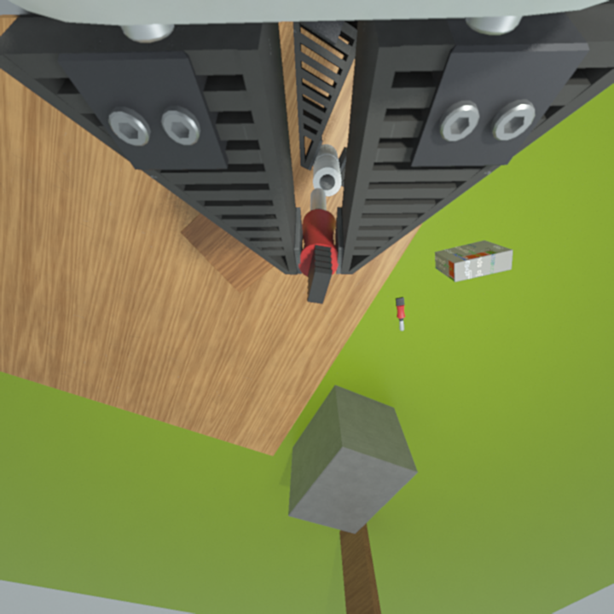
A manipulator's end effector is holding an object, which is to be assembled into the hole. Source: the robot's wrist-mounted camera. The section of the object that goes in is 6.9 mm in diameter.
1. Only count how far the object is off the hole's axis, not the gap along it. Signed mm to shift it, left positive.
-4.4 mm
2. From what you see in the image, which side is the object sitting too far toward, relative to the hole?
The left
